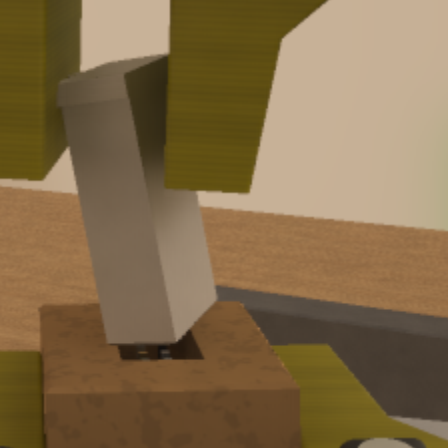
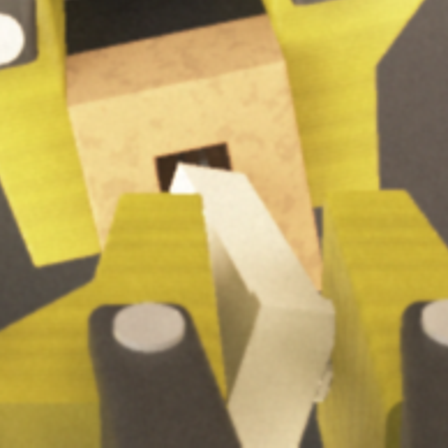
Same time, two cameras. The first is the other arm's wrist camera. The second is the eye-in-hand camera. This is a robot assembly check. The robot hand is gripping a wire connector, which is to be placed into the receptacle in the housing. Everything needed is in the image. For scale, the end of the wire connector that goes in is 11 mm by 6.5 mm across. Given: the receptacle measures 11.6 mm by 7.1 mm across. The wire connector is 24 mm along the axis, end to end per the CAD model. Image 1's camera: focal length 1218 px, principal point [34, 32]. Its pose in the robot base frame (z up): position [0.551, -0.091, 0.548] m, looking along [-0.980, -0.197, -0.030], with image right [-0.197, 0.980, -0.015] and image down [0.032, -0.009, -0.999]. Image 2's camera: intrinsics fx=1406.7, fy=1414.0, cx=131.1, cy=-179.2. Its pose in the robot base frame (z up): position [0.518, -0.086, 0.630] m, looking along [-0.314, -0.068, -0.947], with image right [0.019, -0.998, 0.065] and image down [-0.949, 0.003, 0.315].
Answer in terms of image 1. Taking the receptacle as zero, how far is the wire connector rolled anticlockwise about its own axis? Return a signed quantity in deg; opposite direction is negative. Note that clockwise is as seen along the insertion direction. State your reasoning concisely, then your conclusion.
Across its tip, its midline runs from [132, 325] to [198, 322]
Matched to the receptacle, that would run from [129, 331] to [200, 317]
So it's rolled about 28° clockwise
So: -28

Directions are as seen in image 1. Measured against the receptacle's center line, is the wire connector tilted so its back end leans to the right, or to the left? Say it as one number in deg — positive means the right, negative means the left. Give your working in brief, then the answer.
Tip at [164, 324]
20 mm back along its center line: [122, 106]
If it were straight, that would be at [162, 102]
The difference has a component of 40.0 px to the left
At about 11.22 px/mm, that's 40.0 / 11.22 = 3.6 mm
Its back end leans asin(3.6 / 20) = 10° that way, so its tip points to the right
So: -10

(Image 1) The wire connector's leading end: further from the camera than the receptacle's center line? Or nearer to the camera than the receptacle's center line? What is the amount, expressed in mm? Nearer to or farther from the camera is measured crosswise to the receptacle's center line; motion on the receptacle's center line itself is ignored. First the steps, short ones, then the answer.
Image 1: tip at [164, 324], receptacle at [155, 339]
Image 2: tip at [193, 220], receptacle at [201, 202]
Let g be the gap along the axis, d the offset away from image 1's camera, and s the offset to the right in image 1
s ≈ 0.9 mm
In image 1 it looks 1.3 mm out along the axis: 0.96 g + 0.29 d = 1.3
In image 2 it looks 1.4 mm out along the axis: 0.54 g + 0.84 d - 0.09 s = 1.4
Solving: g = 1.0 mm, d = 1.1 mm
So: further, 1.1 mm

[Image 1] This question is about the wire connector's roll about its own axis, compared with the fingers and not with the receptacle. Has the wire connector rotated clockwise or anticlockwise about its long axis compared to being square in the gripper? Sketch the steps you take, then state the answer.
Across its tip, its midline runs from [132, 325] to [198, 322]
Square in the fingers, that would run from [129, 329] to [200, 319]
So it's rolled about 17° clockwise
So: clockwise

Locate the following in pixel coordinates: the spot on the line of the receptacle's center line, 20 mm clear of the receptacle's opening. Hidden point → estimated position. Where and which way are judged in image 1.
[153, 115]

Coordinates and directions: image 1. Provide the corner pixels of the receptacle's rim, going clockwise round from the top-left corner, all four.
[110, 321], [185, 319], [204, 359], [121, 360]

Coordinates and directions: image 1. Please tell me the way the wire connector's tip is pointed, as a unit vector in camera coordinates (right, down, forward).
[0.19, 0.98, 0.05]

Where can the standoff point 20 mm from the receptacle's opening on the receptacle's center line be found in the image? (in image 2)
[228, 341]

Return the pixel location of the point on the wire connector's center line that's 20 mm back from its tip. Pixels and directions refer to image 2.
[263, 352]

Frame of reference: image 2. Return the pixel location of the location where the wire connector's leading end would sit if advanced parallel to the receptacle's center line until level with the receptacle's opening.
[192, 214]

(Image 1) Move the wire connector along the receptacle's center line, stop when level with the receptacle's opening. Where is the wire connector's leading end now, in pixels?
[164, 335]
